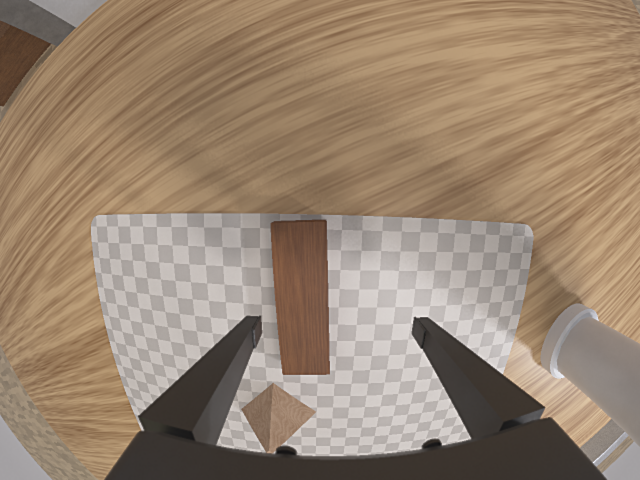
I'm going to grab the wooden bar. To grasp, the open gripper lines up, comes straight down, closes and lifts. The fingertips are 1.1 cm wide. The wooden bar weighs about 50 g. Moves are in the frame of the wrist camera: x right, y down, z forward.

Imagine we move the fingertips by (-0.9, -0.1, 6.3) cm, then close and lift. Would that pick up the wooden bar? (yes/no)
yes

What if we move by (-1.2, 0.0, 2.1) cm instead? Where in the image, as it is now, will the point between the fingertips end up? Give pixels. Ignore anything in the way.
(316, 316)

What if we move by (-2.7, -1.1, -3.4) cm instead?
(278, 325)
